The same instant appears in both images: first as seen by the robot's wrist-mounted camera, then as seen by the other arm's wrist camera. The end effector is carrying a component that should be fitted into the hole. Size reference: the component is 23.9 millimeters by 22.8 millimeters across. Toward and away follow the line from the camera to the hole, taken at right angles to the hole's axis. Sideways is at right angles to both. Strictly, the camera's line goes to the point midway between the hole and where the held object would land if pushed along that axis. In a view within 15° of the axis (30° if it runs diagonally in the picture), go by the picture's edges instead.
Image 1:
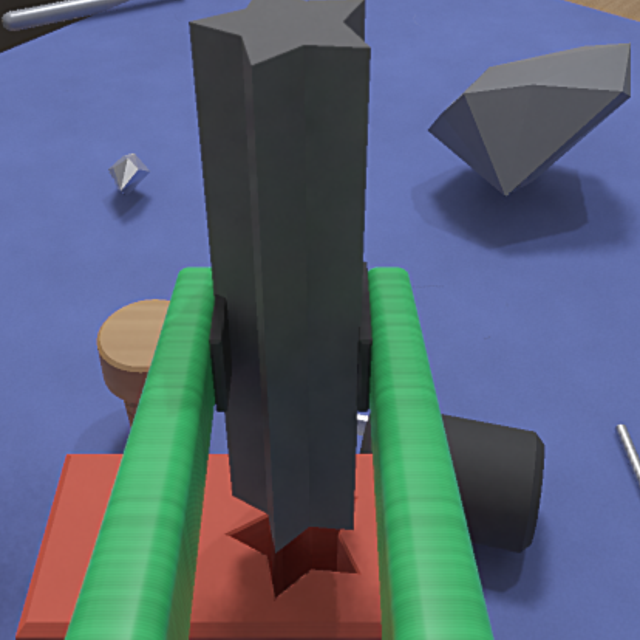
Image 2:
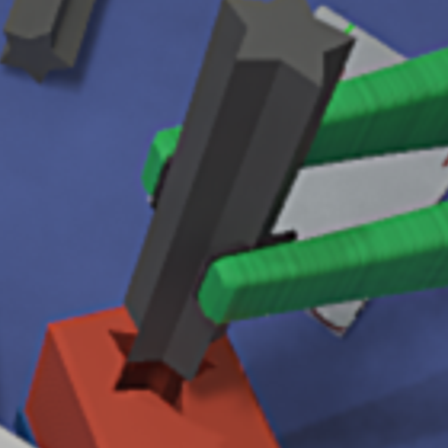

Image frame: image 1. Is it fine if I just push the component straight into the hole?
Yes. It's lined up and straight, so slide it straight in.
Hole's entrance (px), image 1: (299, 534)
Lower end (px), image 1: (298, 495)
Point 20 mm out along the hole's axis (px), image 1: (297, 469)
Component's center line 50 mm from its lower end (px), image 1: (294, 297)
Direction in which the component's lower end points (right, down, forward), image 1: [0.00, 0.81, 0.58]
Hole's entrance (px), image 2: (158, 361)
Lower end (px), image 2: (169, 334)
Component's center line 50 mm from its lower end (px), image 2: (224, 198)
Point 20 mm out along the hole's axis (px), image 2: (178, 314)
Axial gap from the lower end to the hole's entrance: 12 mm
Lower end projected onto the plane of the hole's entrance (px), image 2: (158, 361)
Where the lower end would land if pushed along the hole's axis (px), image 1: (299, 533)
